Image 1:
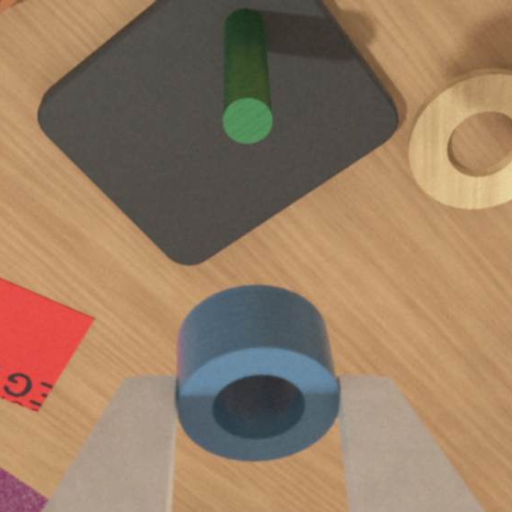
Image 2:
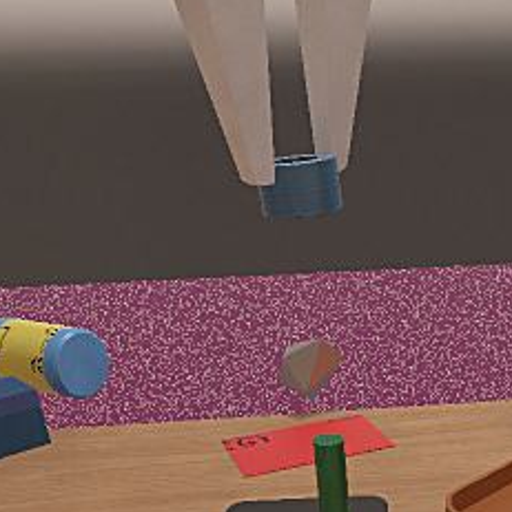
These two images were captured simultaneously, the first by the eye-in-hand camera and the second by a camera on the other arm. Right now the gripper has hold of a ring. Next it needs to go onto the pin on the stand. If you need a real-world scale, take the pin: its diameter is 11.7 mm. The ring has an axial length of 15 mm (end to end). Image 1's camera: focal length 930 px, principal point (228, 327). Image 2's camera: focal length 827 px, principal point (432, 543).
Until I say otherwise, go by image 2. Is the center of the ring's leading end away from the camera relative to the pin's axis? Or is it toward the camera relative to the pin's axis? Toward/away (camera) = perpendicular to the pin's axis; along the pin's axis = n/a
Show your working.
Image 2: leading end at (303, 211), pin at (328, 439)
Image 1: leading end at (252, 342), pin at (247, 121)
Let g be the gap along the axis, d the offset away from image 2's camera, and s the offset to the right in image 2
s ≈ -1.2 mm
In image 2 it looks 74.0 mm out along the axis: 0.92 g + 0.39 d = 74.0
In image 1 it looks -0.5 mm across the axis (right is positive): -0.76 d - 0.65 s = -0.5
Solving: g = 79.7 mm, d = 1.7 mm
Answer: away

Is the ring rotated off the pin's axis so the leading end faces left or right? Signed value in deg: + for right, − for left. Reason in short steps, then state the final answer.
Leading end at (303, 211)
10 mm back along its center line: (298, 178)
If it were straight, that would be at (300, 178)
The difference has a component of 2.1 px left
At about 3.17 px/mm, that's 2.1 / 3.17 = 0.7 mm
Its back end leans asin(0.7 / 10) = 4° that way, so its leading end points right
Answer: 4

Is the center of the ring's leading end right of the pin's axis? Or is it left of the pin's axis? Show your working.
Leading end at (303, 211), pin at (328, 439)
Gap along the axis ≈ 79.7 mm
Pushed straight on, it lands at (324, 437)
Its miss has a component of 3.3 px left
Scale that way ≈ 2.7 px/mm
Offset = 3.3 / 2.7 = 1.2 mm
Answer: left

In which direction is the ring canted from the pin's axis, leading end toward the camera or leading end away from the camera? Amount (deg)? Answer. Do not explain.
0°
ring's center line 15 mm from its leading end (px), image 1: (258, 406)
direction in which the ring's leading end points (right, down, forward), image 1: [-0.05, -0.66, 0.75]
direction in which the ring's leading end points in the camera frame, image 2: [0.09, 0.85, 0.52]
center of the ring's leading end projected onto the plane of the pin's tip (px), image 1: (245, 129)

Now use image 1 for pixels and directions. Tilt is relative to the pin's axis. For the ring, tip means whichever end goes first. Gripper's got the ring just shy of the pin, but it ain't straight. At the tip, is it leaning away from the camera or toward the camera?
Toward

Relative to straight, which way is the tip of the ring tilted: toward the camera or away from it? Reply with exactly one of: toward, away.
toward
